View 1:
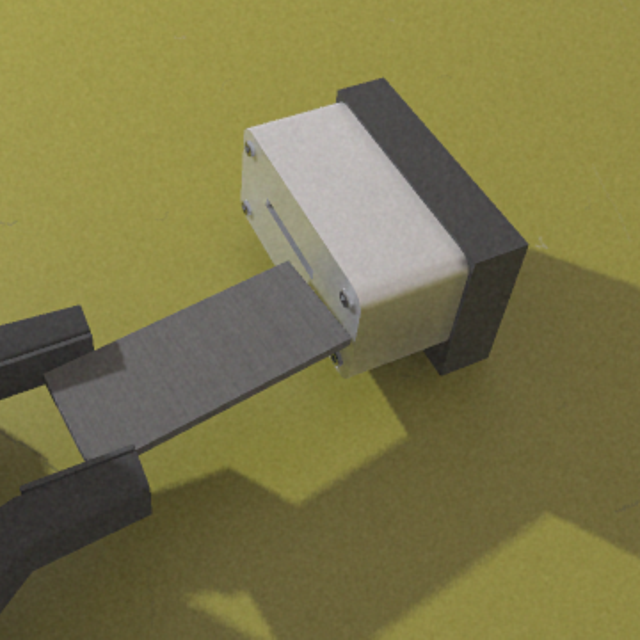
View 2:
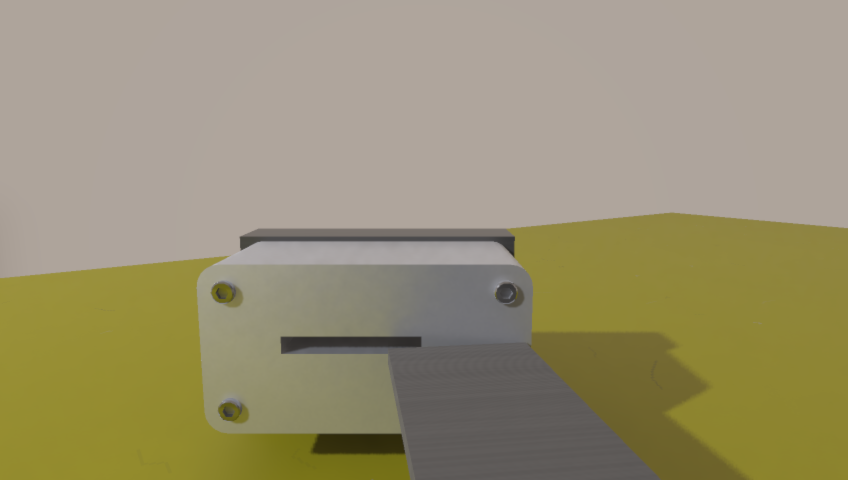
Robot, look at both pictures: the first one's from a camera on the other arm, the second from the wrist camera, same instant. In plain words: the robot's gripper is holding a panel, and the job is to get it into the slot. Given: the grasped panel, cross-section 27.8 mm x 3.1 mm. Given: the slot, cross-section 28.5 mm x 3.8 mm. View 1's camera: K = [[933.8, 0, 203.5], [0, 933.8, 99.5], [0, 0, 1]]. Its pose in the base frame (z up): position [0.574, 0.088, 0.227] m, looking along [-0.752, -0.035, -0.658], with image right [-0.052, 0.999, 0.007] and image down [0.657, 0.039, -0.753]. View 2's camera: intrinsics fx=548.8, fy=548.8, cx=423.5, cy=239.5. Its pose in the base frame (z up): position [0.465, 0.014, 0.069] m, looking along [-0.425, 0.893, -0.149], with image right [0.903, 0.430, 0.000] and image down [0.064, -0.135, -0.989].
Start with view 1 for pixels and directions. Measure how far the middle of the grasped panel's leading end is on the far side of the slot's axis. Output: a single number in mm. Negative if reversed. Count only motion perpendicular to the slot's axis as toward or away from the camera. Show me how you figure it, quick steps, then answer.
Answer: View 1: tip at [318, 301], slot at [288, 237]
View 2: tip at [457, 352], slot at [351, 345]
Let g be the gap along the axis, d the offset away from view 1's camera, and s the offset downward in view 1
s ≈ 18.1 mm
In view 1 it looks -2.2 mm out along the axis: 0.94 g + 0.33 d - 0.01 s = -2.2
In view 2 it looks -5.9 mm out along the axis: 0.35 g + 0.91 d + 0.21 s = -5.9
Solving: g = 1.8 mm, d = -11.4 mm
Final answer: -11.4
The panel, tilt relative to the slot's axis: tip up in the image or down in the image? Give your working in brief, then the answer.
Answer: Tip at [318, 301]
50 mm back along its center line: [145, 386]
If it were straight, that would be at [134, 365]
The difference has a component of 22.6 px down in the image
At about 4.33 px/mm, that's 22.6 / 4.33 = 5.2 mm
Its back end leans asin(5.2 / 50) = 6° that way, so its tip points up in the image
Final answer: up
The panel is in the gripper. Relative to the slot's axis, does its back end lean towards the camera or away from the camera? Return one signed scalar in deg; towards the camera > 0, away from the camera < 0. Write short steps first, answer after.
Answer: If it were straight, the panel would be seen about 70° from end-on
It's seen about 66° from end-on
Its back end leans 70 - 66 = 4° towards the camera, so its tip points away from the camera
Final answer: 4
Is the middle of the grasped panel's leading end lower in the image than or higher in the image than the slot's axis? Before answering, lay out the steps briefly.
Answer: Tip at [318, 301], slot at [288, 237]
Gap along the axis ≈ 2.0 mm
Pushed straight in, it lands at [325, 298]
Its miss has a component of 69.9 px down in the image
Scale that way ≈ 3.85 px/mm
Offset = 69.9 / 3.85 = 18.2 mm
Final answer: lower
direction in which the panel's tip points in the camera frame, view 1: [0.86, -0.32, 0.39]
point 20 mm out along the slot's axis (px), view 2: [335, 385]
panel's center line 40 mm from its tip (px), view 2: [518, 458]
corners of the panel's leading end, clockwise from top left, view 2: [387, 348], [525, 341], [524, 356], [387, 363]
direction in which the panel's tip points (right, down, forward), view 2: [-0.13, -0.14, 0.98]
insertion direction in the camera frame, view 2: [0.00, -0.15, 0.99]
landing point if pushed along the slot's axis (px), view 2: [457, 348]
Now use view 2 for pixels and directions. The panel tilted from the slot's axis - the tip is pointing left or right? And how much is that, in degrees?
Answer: left, 8°
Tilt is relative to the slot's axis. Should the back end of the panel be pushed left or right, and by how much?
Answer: Left, 8°
